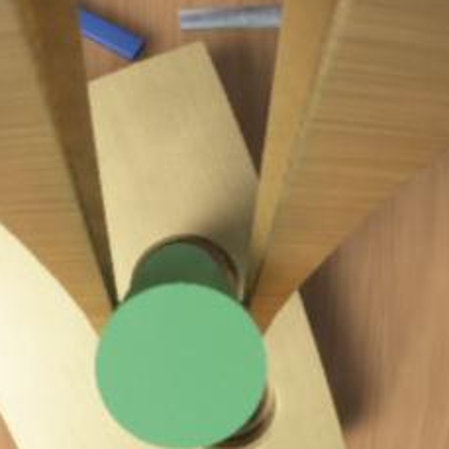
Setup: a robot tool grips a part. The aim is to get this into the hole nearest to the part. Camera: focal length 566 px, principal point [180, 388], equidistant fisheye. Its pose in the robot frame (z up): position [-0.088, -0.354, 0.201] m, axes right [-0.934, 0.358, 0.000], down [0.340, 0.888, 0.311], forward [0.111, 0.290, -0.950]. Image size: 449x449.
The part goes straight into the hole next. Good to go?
Yes. It's lined up and straight, so guide it straight in.
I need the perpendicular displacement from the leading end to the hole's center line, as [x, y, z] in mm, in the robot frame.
[-0.9, 2.0, 0.0]
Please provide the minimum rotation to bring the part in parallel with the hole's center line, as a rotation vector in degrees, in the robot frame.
[0, 0, 0]
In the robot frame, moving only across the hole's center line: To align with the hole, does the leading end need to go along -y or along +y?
+y
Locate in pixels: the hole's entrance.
[185, 289]
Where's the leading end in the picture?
[180, 284]
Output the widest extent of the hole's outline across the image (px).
101 px
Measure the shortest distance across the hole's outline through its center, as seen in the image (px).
98 px
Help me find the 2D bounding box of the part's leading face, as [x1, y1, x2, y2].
[138, 243, 221, 325]
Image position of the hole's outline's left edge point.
[134, 289]
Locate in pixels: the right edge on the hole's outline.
[235, 289]
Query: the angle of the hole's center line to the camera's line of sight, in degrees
8°
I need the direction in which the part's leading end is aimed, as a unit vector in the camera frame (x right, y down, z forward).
[0.00, -0.31, 0.95]
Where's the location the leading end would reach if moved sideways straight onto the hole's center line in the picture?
[185, 289]
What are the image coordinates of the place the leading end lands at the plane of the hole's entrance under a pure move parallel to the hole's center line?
[180, 284]
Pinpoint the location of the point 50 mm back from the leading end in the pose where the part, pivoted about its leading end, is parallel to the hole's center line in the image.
[180, 314]
